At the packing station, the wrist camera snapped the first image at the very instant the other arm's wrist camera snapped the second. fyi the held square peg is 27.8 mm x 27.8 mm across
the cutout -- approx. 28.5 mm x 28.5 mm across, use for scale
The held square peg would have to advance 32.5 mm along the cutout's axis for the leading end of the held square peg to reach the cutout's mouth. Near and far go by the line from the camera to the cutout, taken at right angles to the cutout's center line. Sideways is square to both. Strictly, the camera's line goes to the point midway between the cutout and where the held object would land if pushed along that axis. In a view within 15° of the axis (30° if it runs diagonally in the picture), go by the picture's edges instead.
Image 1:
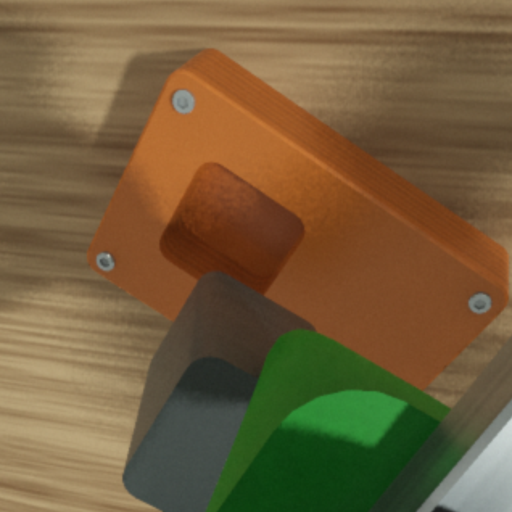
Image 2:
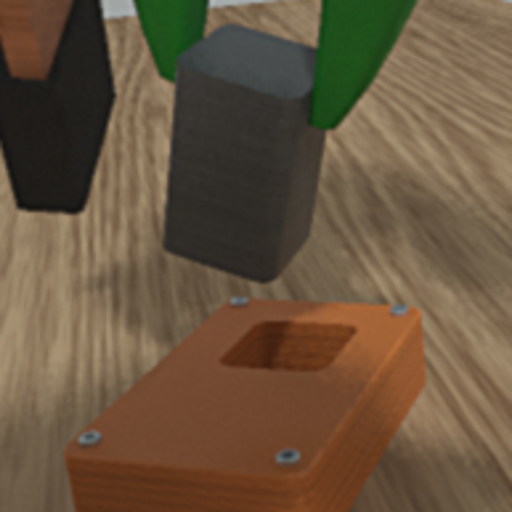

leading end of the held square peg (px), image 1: [232, 353]
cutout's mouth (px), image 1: [229, 239]
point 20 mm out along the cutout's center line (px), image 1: [203, 277]
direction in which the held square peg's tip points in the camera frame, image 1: [0.02, -0.46, 0.89]
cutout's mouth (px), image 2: [289, 344]
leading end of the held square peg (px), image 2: [237, 239]
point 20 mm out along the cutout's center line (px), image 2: [281, 269]
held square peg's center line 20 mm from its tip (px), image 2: [247, 163]
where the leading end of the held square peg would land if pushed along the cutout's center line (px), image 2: [254, 367]
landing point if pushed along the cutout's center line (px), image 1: [269, 282]

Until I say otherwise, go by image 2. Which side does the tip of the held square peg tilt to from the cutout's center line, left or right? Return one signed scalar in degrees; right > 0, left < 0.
-12

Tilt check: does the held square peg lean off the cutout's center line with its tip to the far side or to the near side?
far side

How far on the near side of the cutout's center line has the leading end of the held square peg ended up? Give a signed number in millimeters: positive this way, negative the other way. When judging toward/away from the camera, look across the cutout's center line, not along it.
10.7

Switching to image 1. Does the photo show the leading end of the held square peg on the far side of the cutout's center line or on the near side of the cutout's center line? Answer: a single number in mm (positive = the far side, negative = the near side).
4.2
